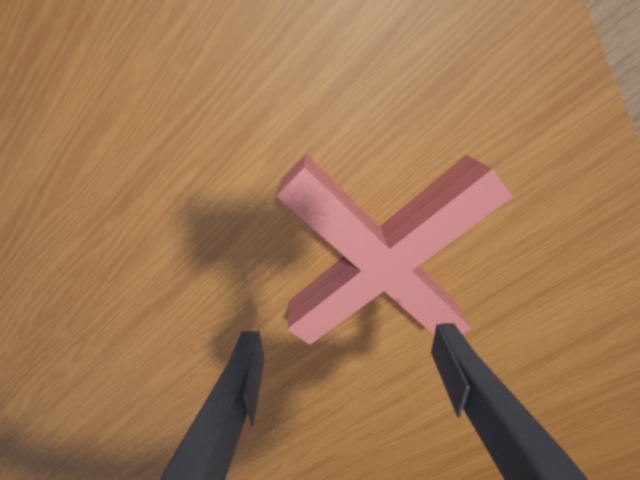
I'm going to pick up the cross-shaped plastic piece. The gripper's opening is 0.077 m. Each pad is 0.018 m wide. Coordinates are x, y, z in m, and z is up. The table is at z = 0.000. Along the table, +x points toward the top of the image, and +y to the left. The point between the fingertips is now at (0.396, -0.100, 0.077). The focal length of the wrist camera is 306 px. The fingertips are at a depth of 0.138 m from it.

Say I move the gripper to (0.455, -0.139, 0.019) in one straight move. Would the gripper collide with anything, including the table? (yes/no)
yes

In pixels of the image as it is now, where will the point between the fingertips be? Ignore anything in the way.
(416, 175)

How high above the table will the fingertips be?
0.019 m

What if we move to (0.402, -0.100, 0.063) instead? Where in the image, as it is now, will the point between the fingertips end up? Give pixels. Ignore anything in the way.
(345, 311)

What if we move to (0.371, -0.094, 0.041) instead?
(329, 324)
